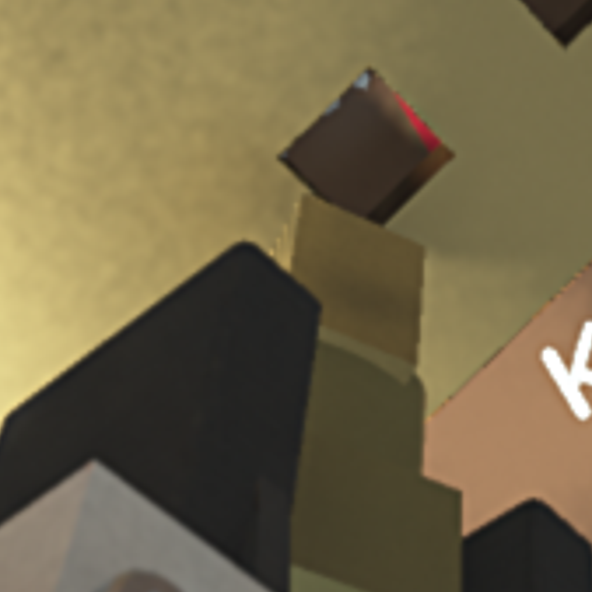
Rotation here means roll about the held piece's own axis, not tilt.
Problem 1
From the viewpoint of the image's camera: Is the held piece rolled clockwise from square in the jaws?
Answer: no
